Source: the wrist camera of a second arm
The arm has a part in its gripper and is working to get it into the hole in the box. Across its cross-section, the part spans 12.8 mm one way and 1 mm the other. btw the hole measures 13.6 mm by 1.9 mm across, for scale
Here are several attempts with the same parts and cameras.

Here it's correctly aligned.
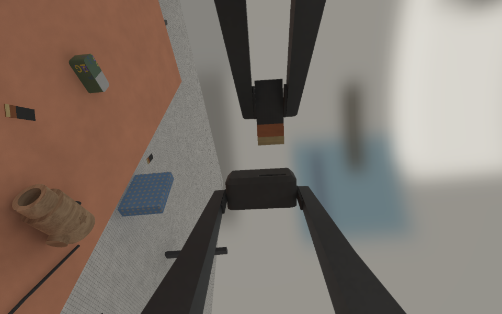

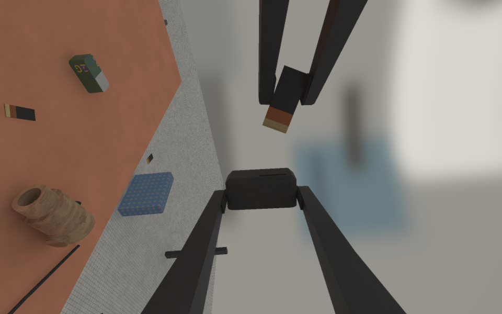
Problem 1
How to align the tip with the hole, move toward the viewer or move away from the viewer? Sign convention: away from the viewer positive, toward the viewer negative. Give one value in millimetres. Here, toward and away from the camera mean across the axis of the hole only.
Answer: -7.2
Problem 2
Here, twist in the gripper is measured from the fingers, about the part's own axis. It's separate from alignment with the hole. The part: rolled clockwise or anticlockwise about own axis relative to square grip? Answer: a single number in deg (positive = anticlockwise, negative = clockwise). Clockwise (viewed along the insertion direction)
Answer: -9
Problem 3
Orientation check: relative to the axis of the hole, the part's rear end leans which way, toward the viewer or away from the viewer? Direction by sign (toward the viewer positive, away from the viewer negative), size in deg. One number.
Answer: 1
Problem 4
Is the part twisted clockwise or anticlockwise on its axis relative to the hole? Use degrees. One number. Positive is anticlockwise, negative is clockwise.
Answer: -1
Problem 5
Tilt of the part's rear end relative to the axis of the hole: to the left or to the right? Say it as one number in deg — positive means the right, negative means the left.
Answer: 23
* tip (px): (274, 129)
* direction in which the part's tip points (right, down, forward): [-0.33, 0.90, 0.27]
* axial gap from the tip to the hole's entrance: 21.9 mm

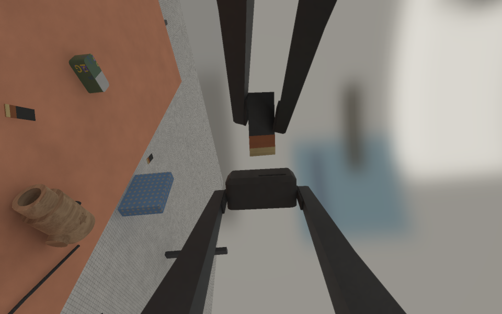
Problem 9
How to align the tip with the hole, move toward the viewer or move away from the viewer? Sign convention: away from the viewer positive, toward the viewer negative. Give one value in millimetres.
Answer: -0.3
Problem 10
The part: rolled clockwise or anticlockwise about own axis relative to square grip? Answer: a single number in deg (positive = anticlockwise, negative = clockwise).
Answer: 21
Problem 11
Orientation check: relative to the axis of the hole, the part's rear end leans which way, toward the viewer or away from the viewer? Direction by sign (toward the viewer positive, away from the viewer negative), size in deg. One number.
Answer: -1
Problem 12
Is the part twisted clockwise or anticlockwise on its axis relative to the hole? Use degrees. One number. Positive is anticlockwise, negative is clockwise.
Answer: 12
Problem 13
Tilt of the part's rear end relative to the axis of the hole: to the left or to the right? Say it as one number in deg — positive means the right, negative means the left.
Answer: 1
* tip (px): (262, 155)
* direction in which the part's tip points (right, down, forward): [0.04, 0.97, 0.23]
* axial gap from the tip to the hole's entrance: 10.3 mm

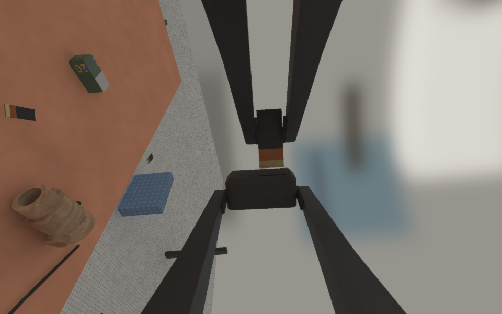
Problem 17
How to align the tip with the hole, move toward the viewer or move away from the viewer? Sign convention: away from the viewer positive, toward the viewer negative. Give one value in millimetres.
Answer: -5.8
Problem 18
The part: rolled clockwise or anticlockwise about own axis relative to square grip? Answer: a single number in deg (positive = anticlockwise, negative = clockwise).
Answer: 0
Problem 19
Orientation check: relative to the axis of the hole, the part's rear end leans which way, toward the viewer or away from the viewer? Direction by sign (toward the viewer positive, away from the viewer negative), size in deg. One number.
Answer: -5
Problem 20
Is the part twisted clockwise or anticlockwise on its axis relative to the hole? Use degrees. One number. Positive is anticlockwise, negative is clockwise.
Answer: 0
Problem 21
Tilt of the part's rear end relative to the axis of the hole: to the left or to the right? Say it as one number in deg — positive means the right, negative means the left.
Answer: 0
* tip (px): (271, 167)
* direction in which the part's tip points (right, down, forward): [0.06, 0.99, 0.15]
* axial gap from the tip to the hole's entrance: 2.1 mm

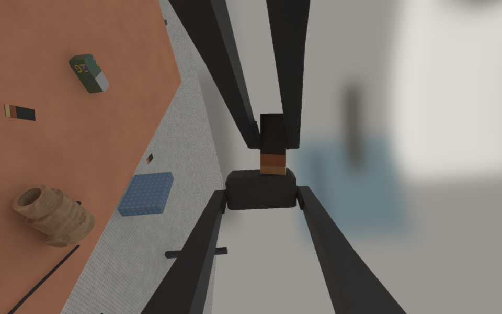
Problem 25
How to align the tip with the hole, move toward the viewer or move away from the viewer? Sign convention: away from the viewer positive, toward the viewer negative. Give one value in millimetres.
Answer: -0.4
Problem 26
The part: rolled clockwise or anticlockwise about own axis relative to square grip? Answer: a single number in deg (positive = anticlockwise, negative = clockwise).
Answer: -3
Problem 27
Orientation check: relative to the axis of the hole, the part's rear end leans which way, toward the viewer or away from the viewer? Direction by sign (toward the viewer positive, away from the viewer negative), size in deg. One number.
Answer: -6
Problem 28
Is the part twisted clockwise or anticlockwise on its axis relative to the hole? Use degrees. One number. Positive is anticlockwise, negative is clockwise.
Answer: -17
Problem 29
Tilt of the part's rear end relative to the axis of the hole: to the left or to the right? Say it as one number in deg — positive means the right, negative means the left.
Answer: 3
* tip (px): (272, 173)
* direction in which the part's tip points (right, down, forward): [0.01, 0.99, 0.16]
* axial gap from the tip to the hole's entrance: 0.4 mm

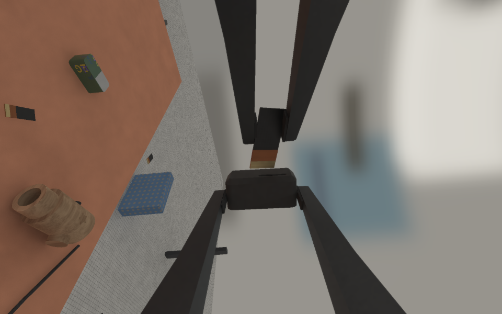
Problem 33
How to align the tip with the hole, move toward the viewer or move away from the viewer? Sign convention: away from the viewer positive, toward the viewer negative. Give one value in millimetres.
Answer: 1.6
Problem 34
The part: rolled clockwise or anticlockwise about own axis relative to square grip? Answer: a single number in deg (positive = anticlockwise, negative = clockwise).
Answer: 13
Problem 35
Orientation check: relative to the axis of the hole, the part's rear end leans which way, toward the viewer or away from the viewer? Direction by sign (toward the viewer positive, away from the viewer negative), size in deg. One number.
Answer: 12
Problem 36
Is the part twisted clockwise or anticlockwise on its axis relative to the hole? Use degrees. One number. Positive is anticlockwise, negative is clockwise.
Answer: 20
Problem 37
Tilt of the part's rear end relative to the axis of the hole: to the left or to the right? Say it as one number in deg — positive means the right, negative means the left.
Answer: 13
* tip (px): (262, 167)
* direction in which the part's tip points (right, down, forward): [-0.15, 0.88, 0.45]
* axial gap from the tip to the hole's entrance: 4.5 mm
